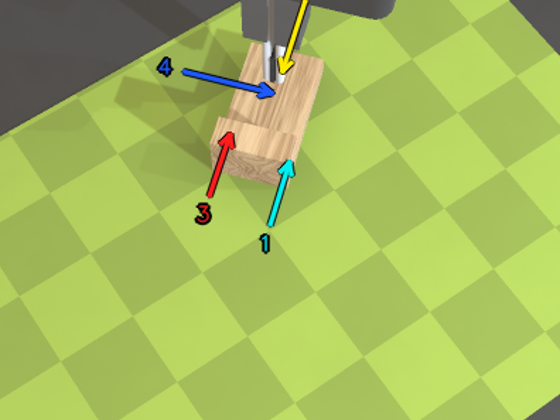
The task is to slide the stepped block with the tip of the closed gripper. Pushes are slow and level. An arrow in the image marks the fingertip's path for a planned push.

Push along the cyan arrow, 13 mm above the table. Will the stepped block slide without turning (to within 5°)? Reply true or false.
false
